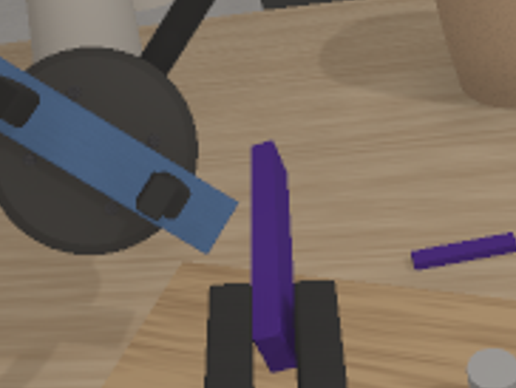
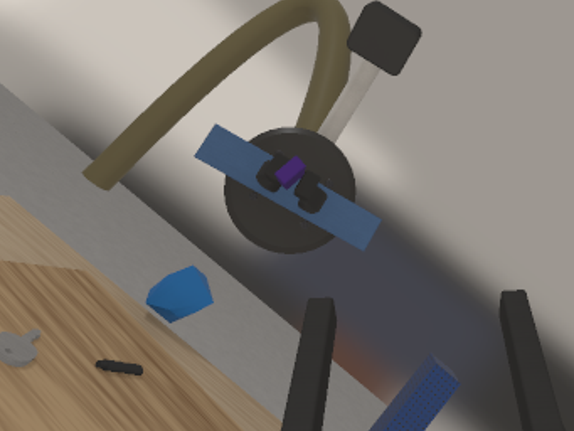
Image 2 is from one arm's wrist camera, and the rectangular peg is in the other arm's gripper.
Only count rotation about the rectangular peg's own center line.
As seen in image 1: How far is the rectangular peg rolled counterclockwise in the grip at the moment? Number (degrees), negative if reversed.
18
